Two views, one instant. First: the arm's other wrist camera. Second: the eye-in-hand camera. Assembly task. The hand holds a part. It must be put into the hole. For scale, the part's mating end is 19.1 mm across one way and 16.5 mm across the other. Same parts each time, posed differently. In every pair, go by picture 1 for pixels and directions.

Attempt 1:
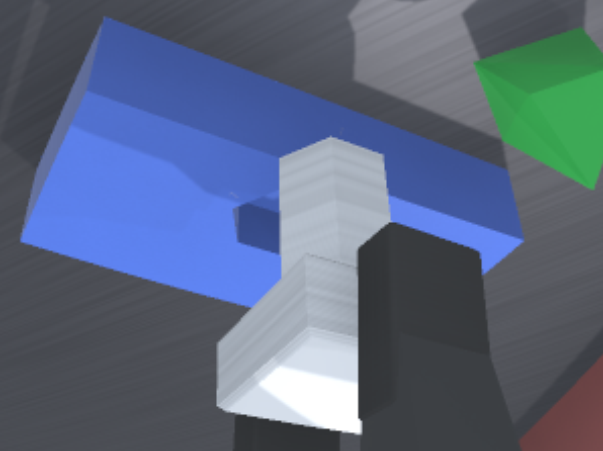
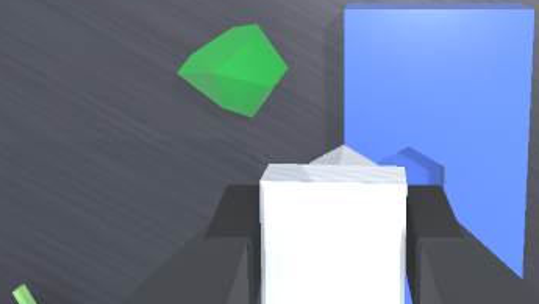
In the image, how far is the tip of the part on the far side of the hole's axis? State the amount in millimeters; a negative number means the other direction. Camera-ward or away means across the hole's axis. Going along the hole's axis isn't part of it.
-13.4

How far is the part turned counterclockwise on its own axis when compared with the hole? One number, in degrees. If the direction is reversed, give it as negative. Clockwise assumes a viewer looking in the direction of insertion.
0

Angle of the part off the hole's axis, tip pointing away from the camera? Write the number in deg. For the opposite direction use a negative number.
-1
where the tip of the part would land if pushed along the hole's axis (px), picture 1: (330, 173)
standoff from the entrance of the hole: 0.4 mm

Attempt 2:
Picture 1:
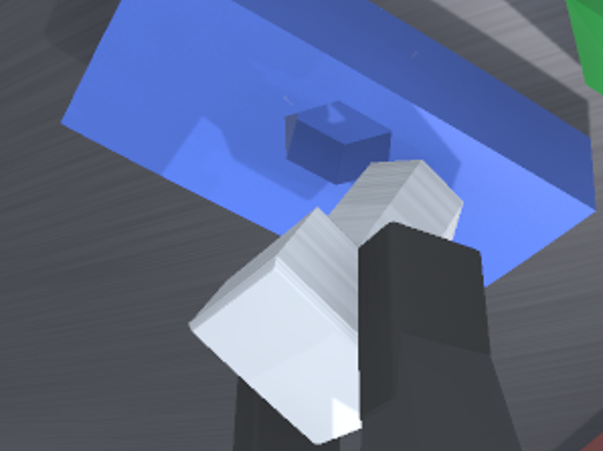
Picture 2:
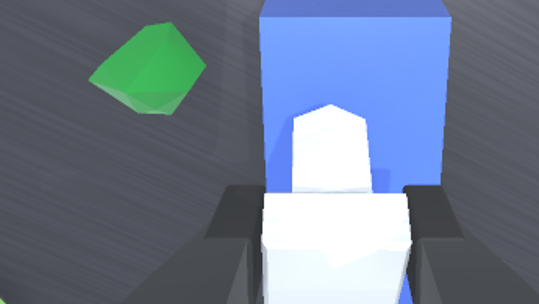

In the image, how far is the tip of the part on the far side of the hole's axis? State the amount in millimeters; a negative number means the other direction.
+7.1

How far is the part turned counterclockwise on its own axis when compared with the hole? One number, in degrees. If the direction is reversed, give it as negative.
-3

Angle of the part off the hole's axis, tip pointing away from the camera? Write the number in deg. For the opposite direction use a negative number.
+8
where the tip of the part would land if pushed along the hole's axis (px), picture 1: (413, 187)
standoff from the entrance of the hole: 3.5 mm
